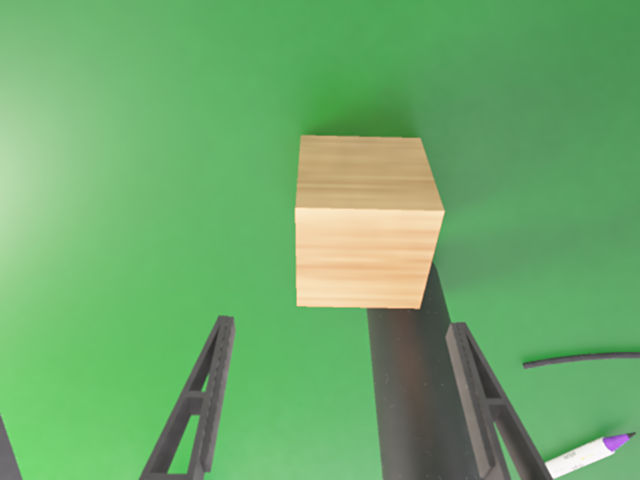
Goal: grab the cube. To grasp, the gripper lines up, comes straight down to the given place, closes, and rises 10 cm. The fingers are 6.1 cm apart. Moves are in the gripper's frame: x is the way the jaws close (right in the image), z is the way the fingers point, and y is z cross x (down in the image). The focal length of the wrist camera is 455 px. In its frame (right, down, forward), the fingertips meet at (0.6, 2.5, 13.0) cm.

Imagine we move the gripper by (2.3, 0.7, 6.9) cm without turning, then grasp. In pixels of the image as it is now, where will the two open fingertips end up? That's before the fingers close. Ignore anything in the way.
(316, 202) and (464, 207)

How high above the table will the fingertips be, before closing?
0.3 cm

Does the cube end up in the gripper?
No.
